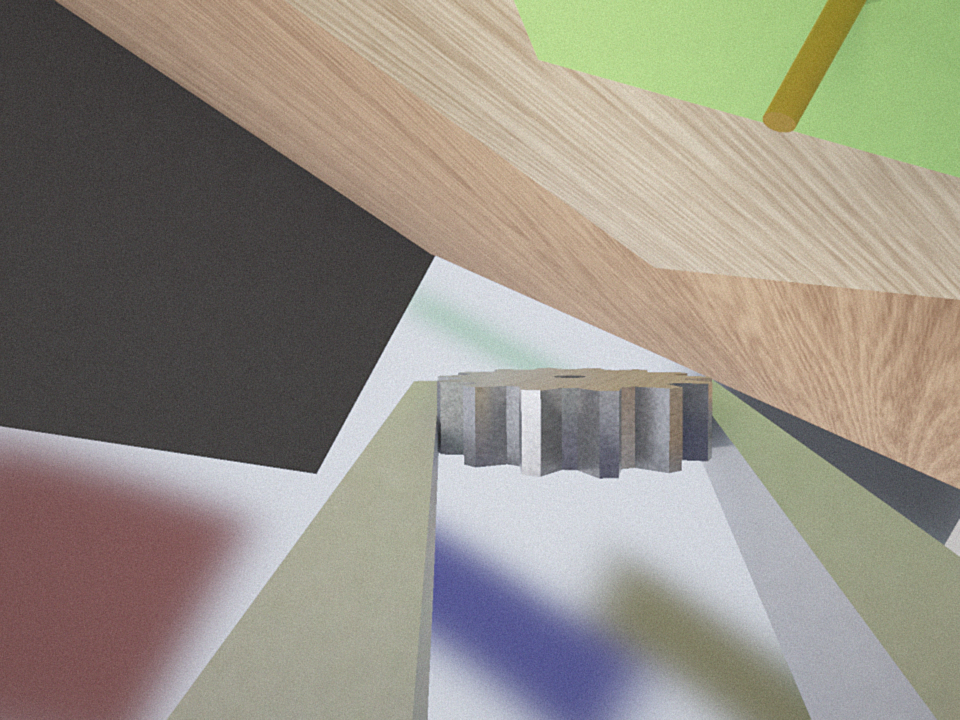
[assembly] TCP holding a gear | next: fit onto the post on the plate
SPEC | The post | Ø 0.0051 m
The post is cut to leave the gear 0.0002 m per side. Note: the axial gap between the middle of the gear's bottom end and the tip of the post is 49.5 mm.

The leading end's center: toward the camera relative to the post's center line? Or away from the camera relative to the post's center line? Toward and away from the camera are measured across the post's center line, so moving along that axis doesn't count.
away
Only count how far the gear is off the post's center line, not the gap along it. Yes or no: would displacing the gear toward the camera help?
Yes
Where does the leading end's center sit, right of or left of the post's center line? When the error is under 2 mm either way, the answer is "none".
left
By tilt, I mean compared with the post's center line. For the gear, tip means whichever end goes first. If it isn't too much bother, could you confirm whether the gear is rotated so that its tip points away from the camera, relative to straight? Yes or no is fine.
No
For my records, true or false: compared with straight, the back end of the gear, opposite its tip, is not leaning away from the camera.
False
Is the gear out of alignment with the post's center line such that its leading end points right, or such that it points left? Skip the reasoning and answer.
left
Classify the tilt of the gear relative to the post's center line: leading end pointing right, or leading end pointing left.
left
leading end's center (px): (569, 376)
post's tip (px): (778, 122)
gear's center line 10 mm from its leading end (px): (569, 436)
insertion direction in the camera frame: [0.48, -0.88, -0.02]
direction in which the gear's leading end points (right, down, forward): [-0.01, -1.00, -0.04]
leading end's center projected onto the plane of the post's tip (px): (716, 112)
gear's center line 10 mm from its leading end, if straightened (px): (540, 429)
